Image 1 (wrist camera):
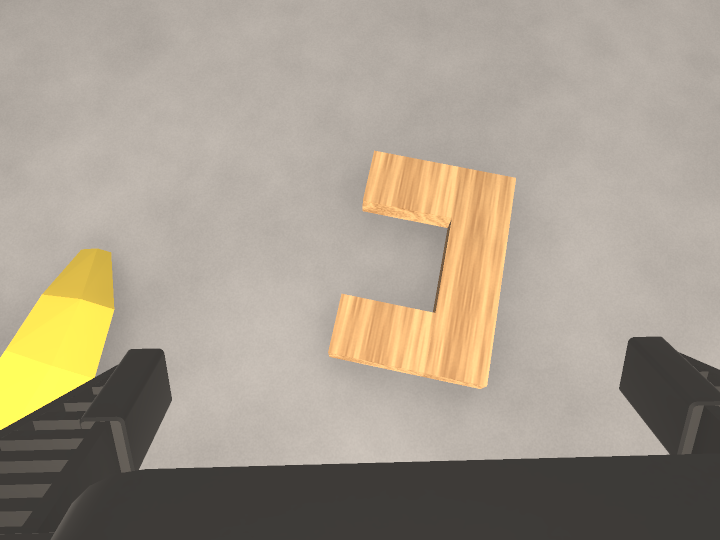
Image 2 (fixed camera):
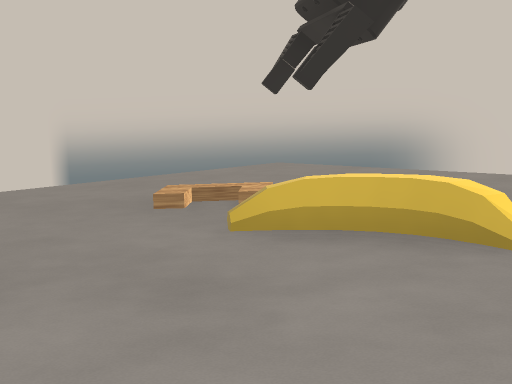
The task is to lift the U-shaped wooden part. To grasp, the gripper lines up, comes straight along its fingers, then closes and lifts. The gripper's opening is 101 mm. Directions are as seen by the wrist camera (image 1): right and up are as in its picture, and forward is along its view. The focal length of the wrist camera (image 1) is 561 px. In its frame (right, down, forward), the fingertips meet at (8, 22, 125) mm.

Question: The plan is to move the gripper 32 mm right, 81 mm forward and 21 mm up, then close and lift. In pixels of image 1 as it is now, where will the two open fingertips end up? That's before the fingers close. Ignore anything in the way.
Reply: (333, 275) and (607, 269)

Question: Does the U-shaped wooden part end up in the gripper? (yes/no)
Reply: yes

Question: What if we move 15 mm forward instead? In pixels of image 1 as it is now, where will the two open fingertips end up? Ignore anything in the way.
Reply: (189, 363) and (594, 354)

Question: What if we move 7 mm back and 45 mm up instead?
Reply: (157, 164) and (637, 155)
